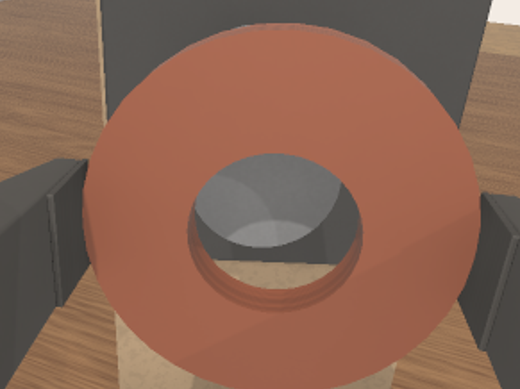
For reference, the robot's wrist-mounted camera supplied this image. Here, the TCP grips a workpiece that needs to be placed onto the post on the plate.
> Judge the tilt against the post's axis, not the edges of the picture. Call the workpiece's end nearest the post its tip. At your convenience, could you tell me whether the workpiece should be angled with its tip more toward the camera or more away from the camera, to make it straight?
Toward
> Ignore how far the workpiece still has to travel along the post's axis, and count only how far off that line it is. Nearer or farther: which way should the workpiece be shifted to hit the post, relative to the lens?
Nearer
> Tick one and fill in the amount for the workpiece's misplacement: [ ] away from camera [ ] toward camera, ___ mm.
Away from camera, 4.7 mm
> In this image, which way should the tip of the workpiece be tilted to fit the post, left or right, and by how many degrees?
Left, 5.3 degrees
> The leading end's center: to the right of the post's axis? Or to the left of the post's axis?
right
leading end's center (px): [275, 218]
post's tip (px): [264, 181]
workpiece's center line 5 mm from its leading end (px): [274, 230]
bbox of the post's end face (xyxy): [188, 107, 341, 247]
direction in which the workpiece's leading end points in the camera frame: [0.12, -0.47, 0.87]
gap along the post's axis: 0.0042 m
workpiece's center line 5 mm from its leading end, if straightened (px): [277, 233]
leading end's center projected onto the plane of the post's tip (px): [273, 206]
